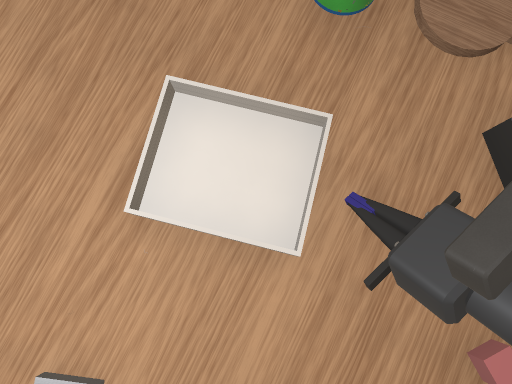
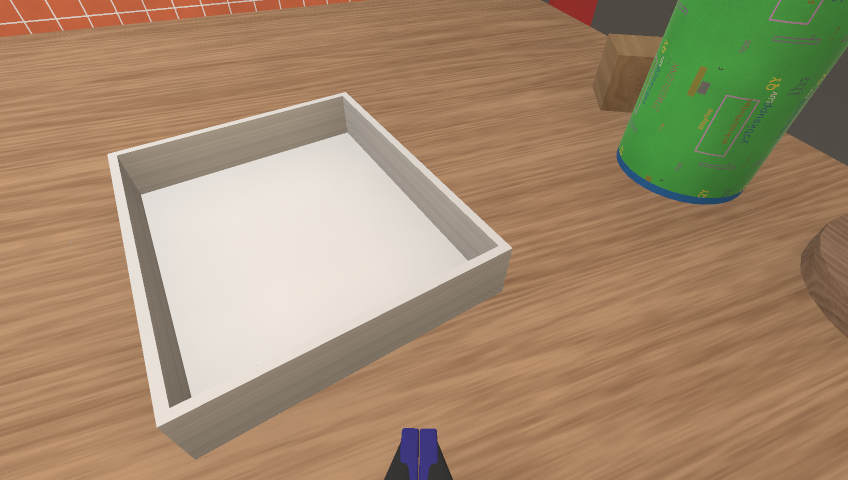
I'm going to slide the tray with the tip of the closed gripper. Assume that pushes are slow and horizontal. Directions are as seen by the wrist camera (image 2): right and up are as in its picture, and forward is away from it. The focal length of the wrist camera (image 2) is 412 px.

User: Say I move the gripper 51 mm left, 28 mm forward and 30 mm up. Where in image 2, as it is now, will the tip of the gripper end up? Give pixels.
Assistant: (293, 333)

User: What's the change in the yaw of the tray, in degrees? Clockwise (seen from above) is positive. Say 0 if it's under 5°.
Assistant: 9
